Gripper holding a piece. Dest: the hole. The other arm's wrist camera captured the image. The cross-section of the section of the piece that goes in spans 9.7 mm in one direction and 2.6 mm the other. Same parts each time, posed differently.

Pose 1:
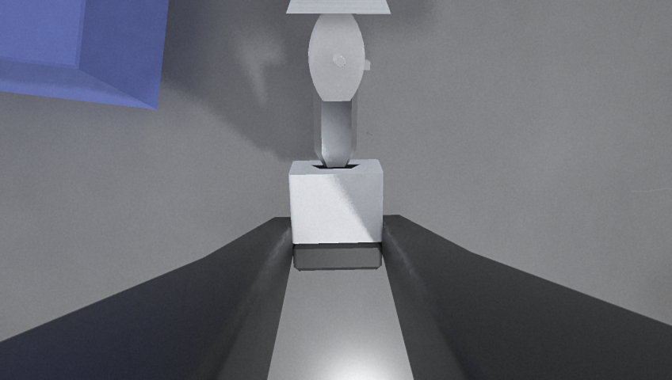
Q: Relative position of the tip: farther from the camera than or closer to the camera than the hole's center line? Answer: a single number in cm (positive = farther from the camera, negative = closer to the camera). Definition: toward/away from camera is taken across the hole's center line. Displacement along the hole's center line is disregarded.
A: 0.0
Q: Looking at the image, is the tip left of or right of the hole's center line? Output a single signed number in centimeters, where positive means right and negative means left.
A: 0.0
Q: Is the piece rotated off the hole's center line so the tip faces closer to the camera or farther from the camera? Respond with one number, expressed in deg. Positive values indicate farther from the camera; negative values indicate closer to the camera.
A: 5
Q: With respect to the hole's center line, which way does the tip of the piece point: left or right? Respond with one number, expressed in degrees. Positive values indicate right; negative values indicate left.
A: -1

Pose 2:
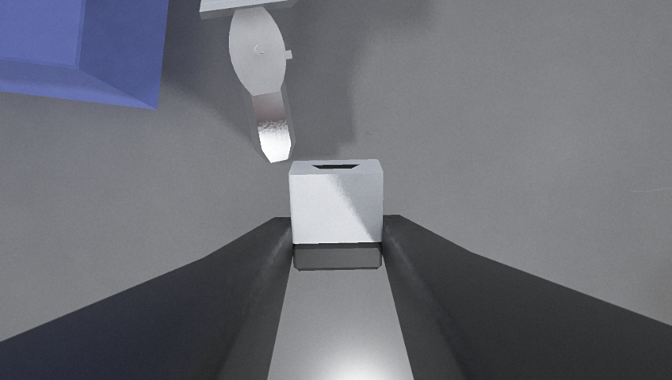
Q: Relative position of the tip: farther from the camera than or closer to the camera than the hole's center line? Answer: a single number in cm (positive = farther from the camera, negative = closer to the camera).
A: 0.1
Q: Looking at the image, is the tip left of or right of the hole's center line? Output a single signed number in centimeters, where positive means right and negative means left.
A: -1.3
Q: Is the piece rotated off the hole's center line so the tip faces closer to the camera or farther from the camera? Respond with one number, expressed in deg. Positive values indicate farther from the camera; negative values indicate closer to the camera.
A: -2
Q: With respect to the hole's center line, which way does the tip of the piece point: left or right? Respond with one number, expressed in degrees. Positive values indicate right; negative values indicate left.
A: 8

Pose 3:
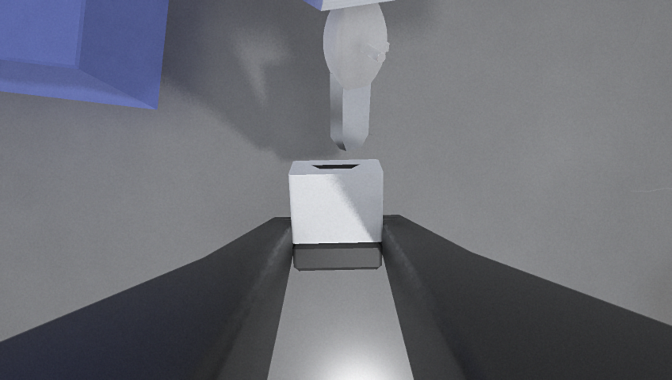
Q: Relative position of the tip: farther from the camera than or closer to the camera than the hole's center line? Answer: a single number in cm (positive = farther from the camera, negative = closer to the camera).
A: 0.0
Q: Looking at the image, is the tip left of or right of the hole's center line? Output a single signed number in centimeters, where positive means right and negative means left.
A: 0.4
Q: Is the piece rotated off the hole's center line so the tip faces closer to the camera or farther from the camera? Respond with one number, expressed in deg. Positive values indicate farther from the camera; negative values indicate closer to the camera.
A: 20
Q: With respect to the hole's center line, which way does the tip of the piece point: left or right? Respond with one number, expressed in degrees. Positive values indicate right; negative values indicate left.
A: -1

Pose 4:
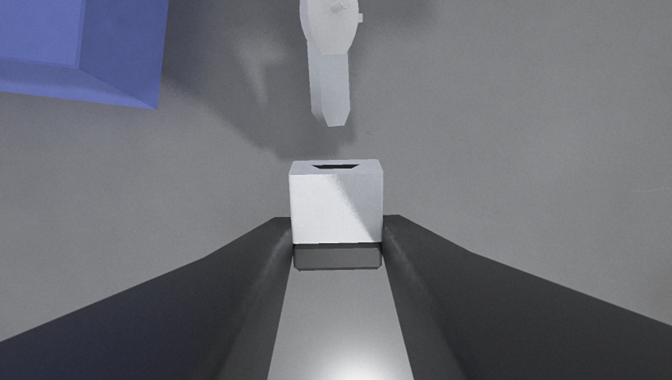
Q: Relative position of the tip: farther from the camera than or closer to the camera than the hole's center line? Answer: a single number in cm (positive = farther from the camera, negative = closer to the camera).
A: 0.0
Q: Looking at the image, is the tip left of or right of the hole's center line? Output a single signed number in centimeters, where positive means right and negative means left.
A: 0.0
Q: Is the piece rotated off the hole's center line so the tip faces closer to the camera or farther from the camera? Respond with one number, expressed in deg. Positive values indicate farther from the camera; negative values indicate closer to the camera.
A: -3
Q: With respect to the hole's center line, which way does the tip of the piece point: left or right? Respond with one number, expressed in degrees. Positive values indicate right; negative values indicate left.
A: 2

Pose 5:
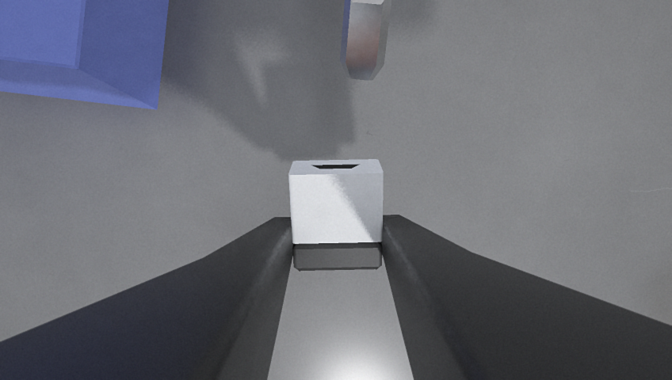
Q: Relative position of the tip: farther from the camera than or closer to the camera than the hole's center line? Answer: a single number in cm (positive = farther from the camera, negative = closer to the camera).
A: 0.1
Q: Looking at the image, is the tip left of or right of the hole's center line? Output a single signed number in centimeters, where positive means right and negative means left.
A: 0.6
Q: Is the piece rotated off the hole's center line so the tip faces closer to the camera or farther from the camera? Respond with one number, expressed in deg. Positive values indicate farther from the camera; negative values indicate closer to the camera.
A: 4
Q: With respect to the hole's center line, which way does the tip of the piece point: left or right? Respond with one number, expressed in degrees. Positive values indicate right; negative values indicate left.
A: -6

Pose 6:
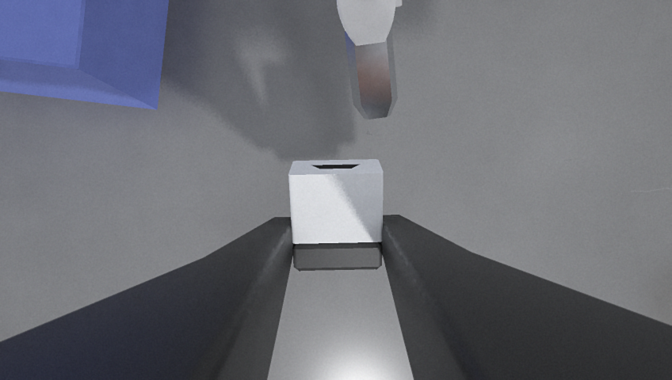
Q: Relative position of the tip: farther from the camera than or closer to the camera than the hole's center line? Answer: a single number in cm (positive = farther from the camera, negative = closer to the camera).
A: -0.3
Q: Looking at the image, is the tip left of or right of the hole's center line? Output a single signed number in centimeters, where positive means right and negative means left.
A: 0.9
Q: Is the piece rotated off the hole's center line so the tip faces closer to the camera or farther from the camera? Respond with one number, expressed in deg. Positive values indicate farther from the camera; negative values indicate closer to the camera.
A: 1
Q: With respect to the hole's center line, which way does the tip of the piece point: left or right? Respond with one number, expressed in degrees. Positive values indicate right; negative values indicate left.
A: 6

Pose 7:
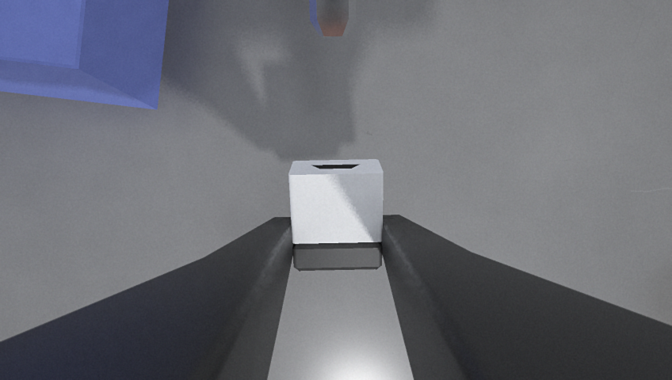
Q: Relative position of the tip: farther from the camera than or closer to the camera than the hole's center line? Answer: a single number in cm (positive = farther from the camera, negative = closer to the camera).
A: 0.0
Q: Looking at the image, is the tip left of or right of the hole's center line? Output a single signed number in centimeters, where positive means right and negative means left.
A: 0.0
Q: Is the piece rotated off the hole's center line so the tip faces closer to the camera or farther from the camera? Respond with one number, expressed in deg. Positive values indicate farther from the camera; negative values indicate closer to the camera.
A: 0
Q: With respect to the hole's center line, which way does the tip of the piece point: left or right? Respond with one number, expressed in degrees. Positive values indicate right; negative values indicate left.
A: 0
